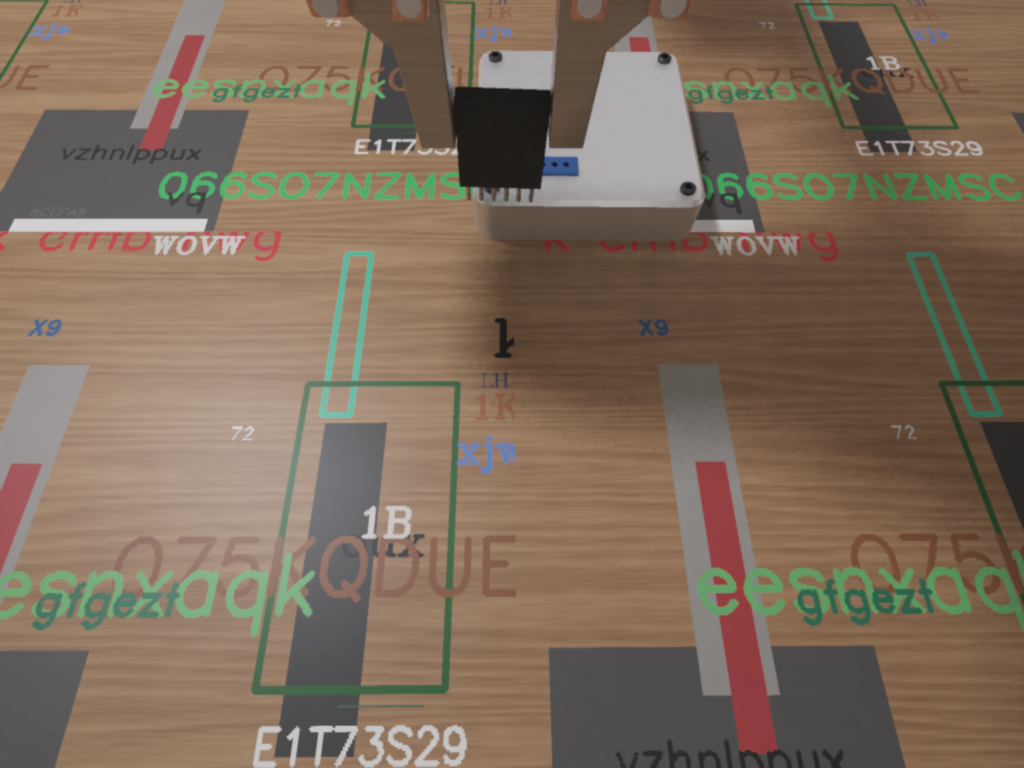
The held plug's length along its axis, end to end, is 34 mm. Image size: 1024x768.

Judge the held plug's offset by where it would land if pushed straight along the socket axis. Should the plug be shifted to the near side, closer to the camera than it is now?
No
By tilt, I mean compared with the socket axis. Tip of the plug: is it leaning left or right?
Left.
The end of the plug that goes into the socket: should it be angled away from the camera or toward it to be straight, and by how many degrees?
Toward the camera, 2°
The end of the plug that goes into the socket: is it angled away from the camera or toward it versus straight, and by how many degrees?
Away from the camera, 2°
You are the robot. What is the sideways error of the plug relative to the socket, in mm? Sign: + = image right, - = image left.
-10.5 mm
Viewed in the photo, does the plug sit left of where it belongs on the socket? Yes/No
Yes
